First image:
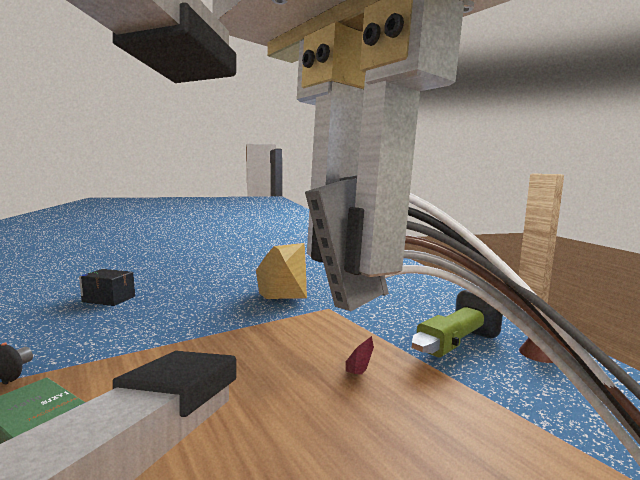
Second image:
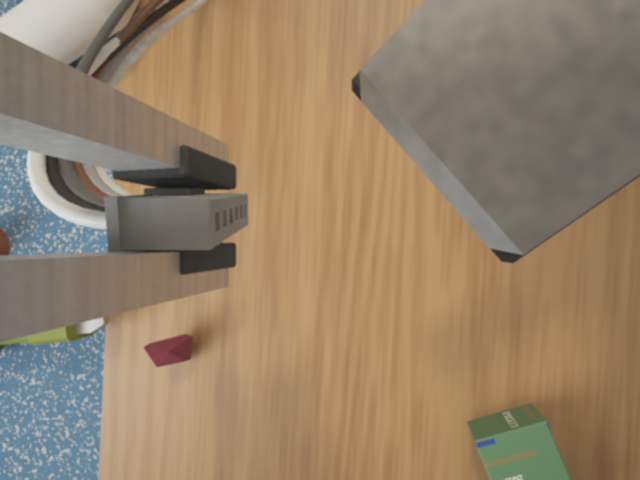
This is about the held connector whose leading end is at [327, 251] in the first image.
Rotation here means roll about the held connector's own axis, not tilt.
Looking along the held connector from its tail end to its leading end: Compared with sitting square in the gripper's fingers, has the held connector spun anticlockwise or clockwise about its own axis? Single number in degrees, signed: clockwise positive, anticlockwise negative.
8.2
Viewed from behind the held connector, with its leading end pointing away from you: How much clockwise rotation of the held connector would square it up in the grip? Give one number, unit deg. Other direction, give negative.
-8.2
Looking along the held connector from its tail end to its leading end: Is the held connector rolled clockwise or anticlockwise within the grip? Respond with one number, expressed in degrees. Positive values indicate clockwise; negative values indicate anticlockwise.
8.2
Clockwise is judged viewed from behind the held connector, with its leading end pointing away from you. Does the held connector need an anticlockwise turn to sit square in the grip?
yes
